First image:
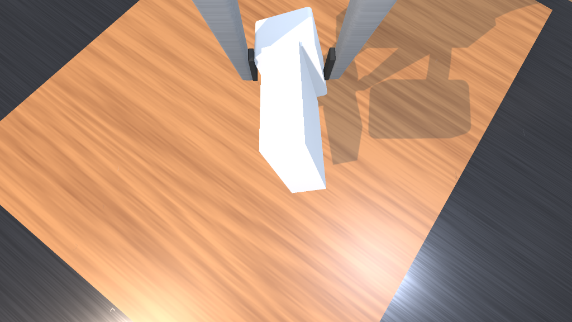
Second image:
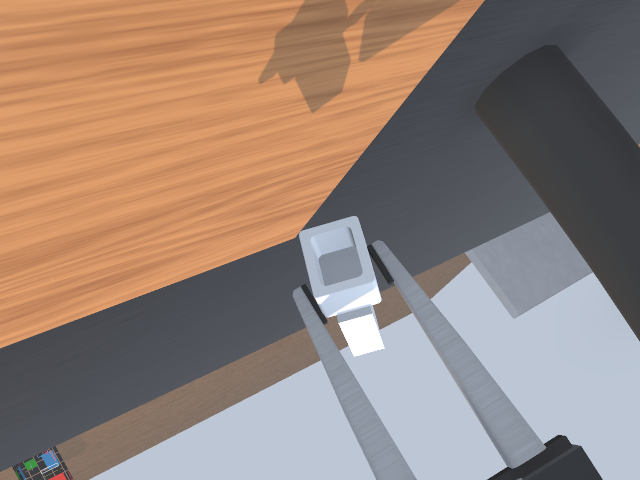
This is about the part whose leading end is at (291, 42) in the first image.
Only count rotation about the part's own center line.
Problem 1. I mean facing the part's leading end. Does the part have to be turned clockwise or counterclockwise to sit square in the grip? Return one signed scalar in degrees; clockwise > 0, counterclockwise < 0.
-17
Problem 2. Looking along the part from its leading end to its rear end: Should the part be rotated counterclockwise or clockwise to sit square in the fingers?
counterclockwise
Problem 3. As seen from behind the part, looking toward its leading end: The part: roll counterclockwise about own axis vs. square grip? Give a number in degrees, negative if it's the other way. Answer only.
17
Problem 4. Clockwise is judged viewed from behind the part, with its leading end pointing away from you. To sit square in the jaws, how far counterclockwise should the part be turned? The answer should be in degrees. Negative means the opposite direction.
-17
